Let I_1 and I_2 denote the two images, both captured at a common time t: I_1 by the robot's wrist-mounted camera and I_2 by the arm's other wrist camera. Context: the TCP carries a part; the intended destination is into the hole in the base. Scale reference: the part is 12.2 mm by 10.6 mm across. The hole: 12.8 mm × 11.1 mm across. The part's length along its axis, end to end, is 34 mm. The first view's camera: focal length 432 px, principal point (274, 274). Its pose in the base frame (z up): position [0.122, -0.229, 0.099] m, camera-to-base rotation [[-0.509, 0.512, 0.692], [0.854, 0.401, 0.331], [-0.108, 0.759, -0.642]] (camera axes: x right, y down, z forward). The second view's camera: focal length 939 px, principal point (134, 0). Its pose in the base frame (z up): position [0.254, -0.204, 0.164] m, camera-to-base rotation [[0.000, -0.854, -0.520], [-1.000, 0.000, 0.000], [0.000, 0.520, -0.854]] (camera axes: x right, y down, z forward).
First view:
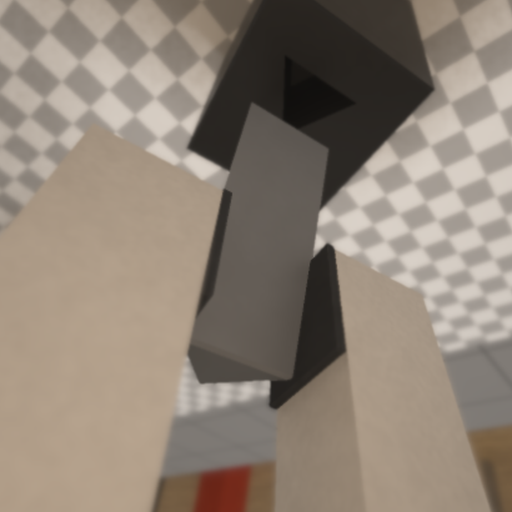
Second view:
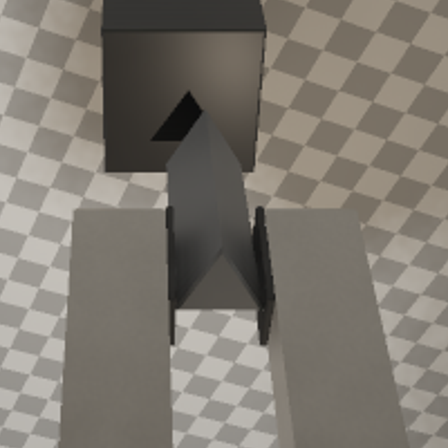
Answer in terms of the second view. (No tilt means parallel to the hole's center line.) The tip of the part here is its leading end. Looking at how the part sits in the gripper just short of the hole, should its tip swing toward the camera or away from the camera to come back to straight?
Its tip should swing 7° toward the camera.
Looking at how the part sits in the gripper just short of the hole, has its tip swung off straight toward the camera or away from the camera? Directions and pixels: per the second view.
Its tip has swung 7° away from the camera.
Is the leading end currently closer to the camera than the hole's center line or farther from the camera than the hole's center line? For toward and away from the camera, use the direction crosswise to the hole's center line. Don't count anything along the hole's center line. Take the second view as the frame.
Closer
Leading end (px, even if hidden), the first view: (278, 141)
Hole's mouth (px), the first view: (307, 100)
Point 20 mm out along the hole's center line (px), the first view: (298, 182)
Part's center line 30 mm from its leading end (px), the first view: (232, 330)
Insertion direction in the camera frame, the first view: [0.11, -0.76, 0.64]
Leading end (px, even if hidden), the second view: (203, 144)
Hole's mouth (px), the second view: (187, 124)
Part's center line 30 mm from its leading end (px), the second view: (217, 269)
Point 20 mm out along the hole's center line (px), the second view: (193, 205)
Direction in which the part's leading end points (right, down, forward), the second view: [0.01, -0.42, 0.91]
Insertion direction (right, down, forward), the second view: [0.00, -0.52, 0.85]
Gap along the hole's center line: 9.1 mm
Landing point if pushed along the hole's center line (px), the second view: (200, 110)
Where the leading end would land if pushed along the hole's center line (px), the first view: (284, 108)
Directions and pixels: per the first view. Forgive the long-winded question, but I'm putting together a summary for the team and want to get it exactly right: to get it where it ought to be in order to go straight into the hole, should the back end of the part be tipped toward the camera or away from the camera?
Toward
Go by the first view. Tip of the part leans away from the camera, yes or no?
No
